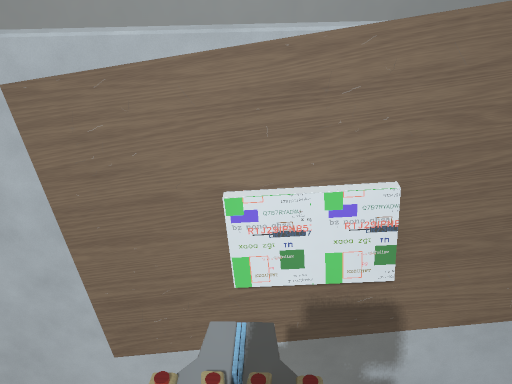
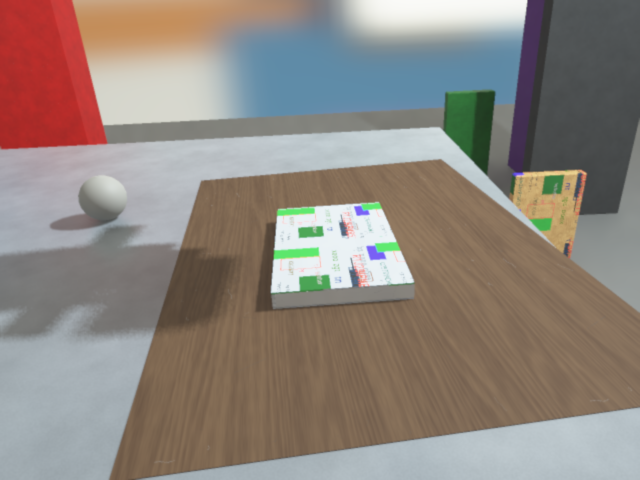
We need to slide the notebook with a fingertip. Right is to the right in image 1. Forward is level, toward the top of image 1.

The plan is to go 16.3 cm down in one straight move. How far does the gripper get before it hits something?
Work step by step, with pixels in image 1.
Path of the gripper's tip: (242, 340) to (257, 162)
Height above the table: 18.0 cm to 1.7 cm
Nothing is in the way.
Answer: All the way
